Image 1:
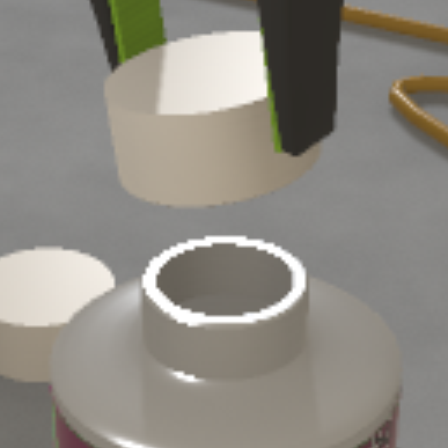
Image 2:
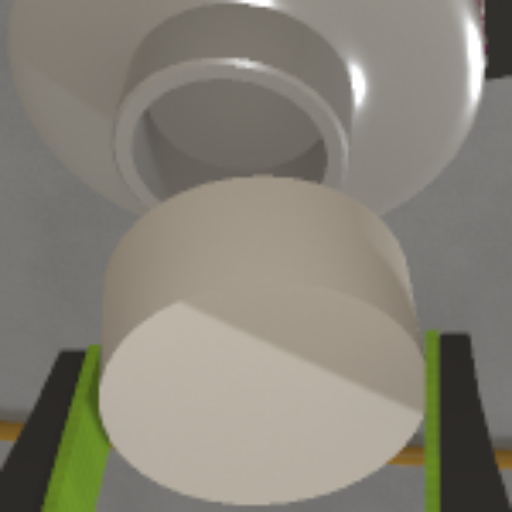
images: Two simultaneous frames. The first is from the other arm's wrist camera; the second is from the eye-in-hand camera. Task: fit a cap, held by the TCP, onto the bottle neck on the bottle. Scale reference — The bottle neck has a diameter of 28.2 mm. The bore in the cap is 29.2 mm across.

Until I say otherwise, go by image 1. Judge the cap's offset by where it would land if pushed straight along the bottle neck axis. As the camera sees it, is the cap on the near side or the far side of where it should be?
the far side
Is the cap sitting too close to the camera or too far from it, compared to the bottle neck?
Too far
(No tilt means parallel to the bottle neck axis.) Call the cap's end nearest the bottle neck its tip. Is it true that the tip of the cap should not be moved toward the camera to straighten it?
Yes
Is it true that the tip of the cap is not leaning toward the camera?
No
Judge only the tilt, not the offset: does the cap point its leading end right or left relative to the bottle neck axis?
right
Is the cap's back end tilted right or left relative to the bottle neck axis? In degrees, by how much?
left, 8°
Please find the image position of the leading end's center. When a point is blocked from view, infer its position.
(219, 161)
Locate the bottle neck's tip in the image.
(224, 278)
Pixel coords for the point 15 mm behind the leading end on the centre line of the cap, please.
(207, 74)
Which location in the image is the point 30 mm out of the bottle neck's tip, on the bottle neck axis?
(226, 115)
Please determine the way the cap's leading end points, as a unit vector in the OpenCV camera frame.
[0.18, 0.82, 0.54]
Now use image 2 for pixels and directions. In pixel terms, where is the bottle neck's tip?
(228, 156)
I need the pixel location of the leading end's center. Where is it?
(256, 294)
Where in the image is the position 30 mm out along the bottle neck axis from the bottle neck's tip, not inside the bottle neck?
(198, 356)
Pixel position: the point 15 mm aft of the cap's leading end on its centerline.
(264, 399)
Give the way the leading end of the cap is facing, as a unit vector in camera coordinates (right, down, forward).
[-0.21, -0.68, 0.70]
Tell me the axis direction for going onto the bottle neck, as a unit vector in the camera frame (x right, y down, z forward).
[-0.07, -0.73, 0.68]
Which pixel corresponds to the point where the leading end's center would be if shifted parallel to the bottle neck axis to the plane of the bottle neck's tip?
(271, 174)
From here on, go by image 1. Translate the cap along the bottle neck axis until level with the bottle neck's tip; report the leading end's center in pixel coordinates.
(219, 261)
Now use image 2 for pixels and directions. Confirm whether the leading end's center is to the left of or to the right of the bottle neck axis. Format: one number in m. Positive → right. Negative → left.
+0.005
